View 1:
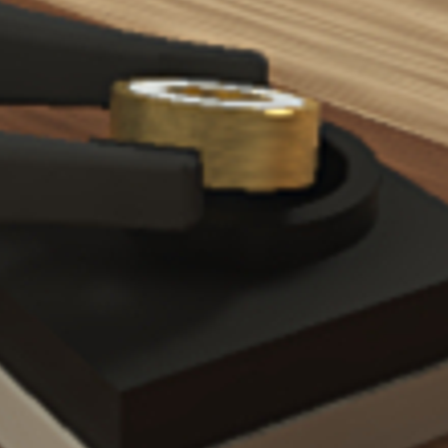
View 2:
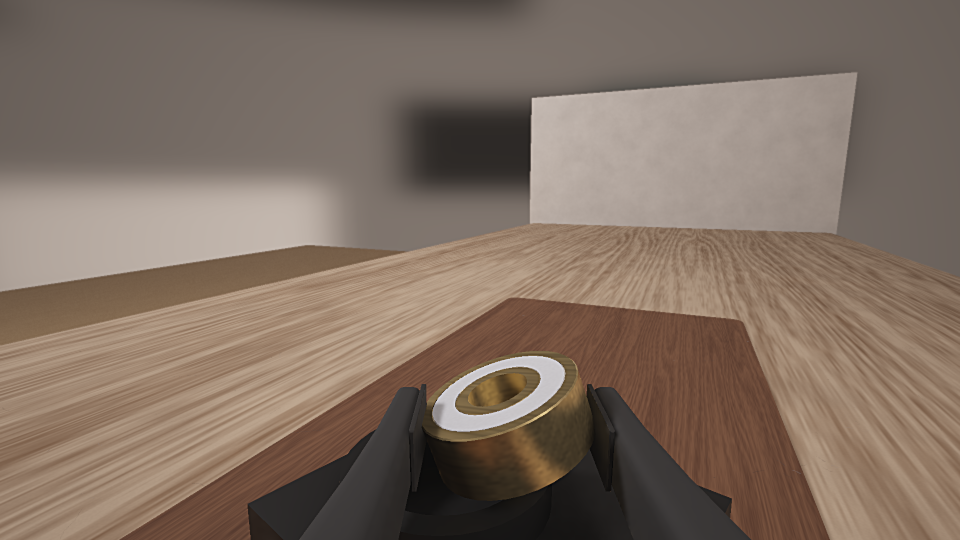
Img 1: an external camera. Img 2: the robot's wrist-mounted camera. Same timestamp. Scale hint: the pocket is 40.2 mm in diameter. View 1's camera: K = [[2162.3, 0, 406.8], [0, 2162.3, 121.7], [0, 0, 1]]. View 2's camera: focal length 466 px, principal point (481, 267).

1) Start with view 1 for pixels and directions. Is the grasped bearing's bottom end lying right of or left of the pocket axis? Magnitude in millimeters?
left, 7.3 mm
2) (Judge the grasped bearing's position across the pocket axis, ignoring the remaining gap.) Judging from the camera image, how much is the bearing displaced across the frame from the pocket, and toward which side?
7.3 mm toward the left
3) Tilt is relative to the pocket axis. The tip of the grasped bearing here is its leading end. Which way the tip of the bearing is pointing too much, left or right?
It points too much to the left.
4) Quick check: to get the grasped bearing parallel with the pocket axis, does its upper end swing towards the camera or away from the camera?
towards
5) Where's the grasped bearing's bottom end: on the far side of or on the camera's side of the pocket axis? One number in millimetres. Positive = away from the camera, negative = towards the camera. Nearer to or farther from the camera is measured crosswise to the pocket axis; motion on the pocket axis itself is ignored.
-15.8
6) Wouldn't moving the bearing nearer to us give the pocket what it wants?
No
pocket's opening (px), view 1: (248, 164)
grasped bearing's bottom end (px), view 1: (210, 170)
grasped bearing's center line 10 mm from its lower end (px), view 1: (214, 118)
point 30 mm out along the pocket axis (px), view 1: (250, 25)
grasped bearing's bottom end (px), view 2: (516, 441)
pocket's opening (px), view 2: (447, 459)
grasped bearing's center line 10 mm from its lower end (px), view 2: (503, 406)
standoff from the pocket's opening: 6.5 mm
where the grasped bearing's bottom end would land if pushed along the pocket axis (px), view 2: (515, 465)
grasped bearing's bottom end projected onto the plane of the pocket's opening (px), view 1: (209, 200)
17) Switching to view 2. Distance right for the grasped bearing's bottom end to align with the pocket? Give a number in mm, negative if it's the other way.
-17.2
